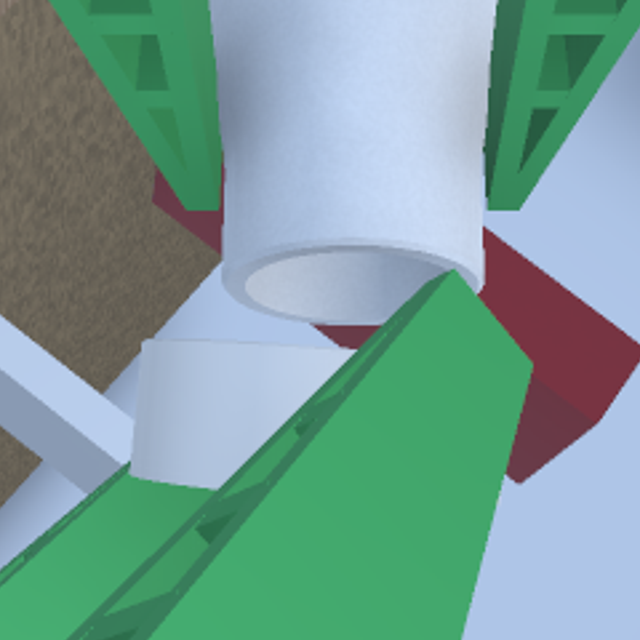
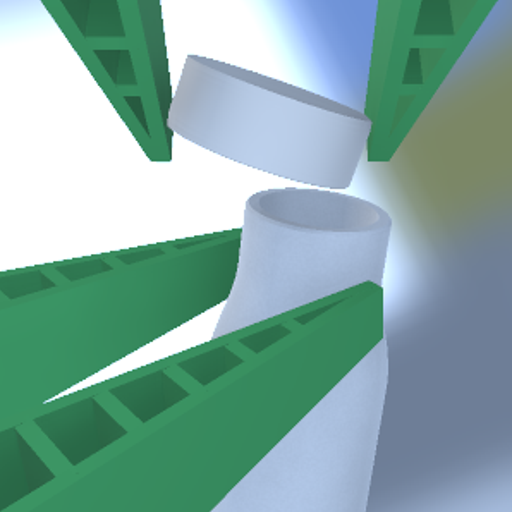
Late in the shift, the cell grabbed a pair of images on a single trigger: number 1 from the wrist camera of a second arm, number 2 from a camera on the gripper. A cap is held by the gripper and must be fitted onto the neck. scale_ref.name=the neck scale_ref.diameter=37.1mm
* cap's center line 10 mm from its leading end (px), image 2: (272, 111)
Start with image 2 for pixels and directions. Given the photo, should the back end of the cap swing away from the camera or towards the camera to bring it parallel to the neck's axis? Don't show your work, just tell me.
towards
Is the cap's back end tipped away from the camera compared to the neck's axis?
yes
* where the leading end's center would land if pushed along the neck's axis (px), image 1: (327, 226)
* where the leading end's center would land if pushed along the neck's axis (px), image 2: (249, 222)
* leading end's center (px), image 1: (326, 356)
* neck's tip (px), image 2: (318, 208)
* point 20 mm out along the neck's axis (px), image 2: (329, 130)
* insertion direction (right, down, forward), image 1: [0.00, -0.95, 0.30]
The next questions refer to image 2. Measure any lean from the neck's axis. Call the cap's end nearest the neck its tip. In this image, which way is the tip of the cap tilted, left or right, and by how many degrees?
Left, 13 degrees
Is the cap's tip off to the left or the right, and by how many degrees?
The left, 13°
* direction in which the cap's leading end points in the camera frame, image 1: [0.08, -0.99, 0.08]
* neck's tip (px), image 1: (352, 288)
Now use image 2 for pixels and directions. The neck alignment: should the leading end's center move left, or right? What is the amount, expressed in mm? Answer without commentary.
16.0 mm right
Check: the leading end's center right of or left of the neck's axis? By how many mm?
16.0 mm left
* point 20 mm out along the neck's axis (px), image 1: (352, 427)
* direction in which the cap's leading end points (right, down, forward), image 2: [-0.33, 0.92, 0.19]
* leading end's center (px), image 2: (257, 152)
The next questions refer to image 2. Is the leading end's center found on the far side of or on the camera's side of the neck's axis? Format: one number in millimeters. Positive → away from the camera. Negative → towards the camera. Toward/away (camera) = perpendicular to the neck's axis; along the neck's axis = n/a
-18.8
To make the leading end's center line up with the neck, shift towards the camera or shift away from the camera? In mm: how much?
18.8 mm away
